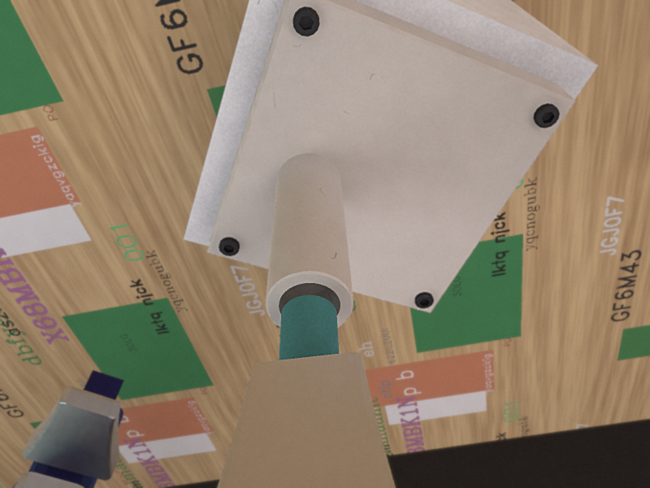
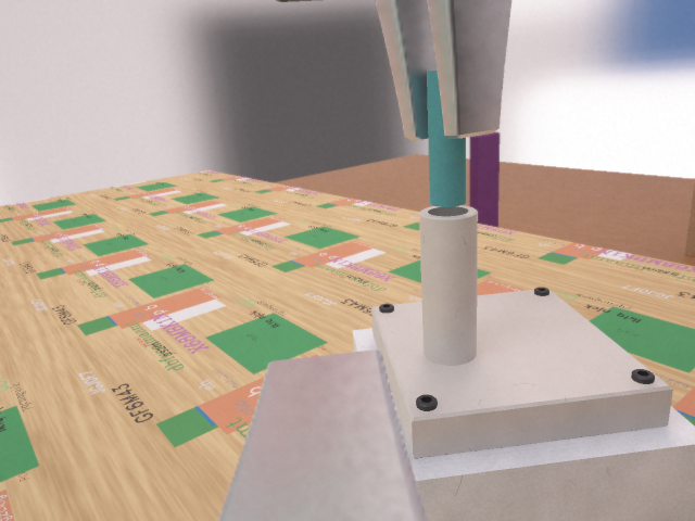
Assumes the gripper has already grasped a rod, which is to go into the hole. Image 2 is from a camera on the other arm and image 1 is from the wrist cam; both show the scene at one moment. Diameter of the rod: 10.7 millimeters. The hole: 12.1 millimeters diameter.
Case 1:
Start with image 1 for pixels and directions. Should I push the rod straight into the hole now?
Yes. It's lined up and straight, so guide it straight in.

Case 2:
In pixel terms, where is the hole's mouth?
(309, 306)

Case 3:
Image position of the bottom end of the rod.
(309, 315)

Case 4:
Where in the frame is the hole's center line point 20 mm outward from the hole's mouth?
(310, 390)

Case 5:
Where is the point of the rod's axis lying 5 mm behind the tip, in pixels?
(309, 334)

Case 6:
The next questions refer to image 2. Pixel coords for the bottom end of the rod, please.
(447, 202)

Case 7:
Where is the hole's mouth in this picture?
(448, 211)

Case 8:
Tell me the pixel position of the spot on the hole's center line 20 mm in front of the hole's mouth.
(447, 144)

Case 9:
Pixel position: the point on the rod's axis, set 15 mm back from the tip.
(447, 152)

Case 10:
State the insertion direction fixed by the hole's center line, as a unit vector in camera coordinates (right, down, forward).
[0.07, 0.94, 0.32]

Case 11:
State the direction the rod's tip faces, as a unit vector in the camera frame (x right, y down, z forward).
[0.07, 0.94, 0.32]

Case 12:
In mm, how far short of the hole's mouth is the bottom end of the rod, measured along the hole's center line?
3 mm

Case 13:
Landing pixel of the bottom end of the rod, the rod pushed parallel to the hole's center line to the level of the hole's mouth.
(447, 211)

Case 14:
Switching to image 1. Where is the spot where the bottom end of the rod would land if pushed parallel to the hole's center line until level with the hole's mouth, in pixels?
(309, 306)
